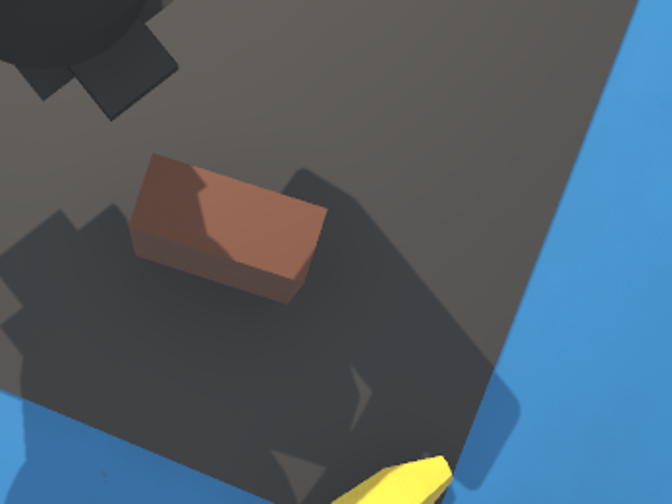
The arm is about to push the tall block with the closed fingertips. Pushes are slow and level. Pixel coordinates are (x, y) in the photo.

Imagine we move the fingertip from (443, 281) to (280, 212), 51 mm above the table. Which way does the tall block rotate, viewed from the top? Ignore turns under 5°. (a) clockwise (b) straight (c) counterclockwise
c
